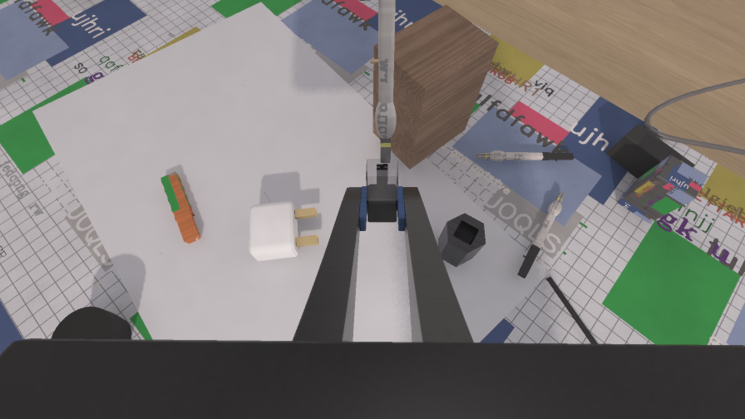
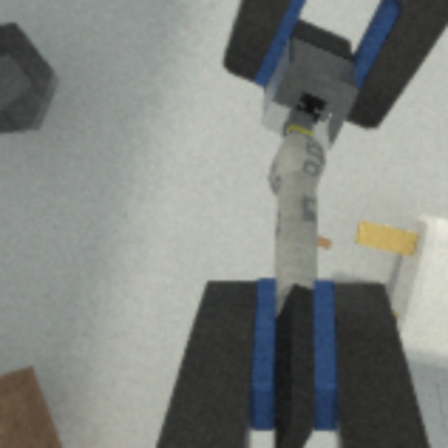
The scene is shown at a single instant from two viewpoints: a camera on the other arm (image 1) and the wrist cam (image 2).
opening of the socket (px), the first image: x=382, y=167
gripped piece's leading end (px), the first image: x=385, y=160
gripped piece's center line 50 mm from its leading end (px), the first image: x=386, y=10
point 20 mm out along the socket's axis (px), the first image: x=382, y=117
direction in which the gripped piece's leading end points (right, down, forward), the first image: [0.02, 0.79, 0.62]
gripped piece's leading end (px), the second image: x=297, y=119
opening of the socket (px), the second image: x=309, y=108
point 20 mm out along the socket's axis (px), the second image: x=312, y=160
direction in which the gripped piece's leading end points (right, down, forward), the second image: [0.04, -0.58, 0.81]
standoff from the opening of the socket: 0.14 cm
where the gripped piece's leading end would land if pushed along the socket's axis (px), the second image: x=297, y=116
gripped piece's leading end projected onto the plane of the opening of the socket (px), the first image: x=385, y=164
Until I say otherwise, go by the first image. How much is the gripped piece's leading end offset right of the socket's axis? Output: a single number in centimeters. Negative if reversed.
0.12
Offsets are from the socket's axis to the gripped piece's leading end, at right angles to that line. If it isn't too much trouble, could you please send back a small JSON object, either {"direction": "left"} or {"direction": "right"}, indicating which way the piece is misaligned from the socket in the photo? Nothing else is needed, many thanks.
{"direction": "right"}
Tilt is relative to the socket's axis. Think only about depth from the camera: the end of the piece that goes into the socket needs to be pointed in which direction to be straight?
Away from the camera
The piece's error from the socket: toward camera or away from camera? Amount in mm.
Away from camera, 2.1 mm.
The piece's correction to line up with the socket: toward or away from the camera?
Toward
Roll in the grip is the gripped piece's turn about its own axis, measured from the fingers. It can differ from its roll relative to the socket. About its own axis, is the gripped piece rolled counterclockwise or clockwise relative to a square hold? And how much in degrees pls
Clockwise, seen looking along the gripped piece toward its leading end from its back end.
Can't tell exactly from this view: probably between 26° clockwise and 3° counterclockwise. I'd look again from closer, or from another side.
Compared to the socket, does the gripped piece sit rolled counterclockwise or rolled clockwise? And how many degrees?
Unclear from this view: probably between 14° clockwise and 16° counterclockwise. I'd look again from closer, or from another side.
